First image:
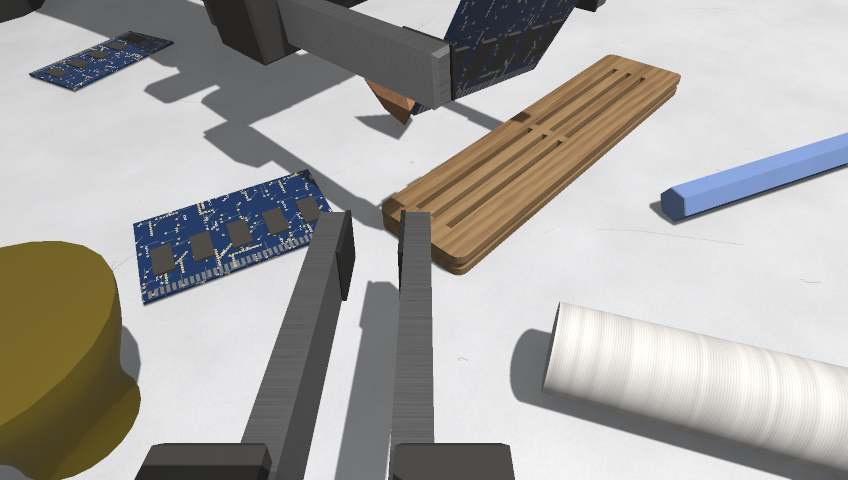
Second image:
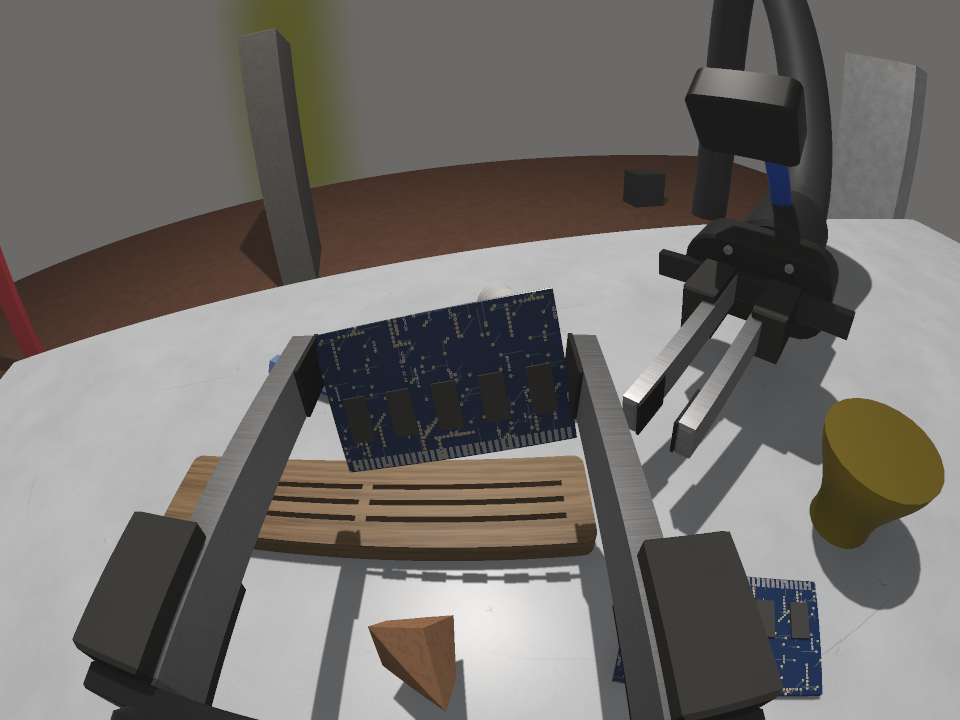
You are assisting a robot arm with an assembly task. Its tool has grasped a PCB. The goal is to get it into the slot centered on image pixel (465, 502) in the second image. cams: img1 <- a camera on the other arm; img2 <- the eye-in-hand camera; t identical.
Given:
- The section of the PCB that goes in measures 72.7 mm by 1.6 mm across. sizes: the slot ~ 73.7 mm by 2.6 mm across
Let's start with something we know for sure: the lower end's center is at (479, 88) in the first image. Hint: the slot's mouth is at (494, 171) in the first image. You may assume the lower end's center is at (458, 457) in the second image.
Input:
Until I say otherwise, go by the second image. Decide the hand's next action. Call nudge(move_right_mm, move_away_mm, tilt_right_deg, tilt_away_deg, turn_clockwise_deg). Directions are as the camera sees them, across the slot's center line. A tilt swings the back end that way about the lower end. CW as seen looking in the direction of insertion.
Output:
nudge(0.1, 8.9, 6, -24, 0)
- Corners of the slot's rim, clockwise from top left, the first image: (431, 214), (542, 134), (547, 136), (436, 217)
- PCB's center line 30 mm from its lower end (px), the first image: (521, 15)
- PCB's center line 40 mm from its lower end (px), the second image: (430, 329)
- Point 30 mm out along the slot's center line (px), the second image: (457, 446)
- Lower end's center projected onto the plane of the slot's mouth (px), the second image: (467, 521)
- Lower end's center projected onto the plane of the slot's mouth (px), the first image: (476, 164)
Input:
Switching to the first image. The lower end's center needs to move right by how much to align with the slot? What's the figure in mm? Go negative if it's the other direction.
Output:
+7.7
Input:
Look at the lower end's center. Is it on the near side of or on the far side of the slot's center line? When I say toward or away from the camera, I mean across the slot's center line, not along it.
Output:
Far side
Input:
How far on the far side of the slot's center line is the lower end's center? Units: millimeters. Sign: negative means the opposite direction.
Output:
+4.4
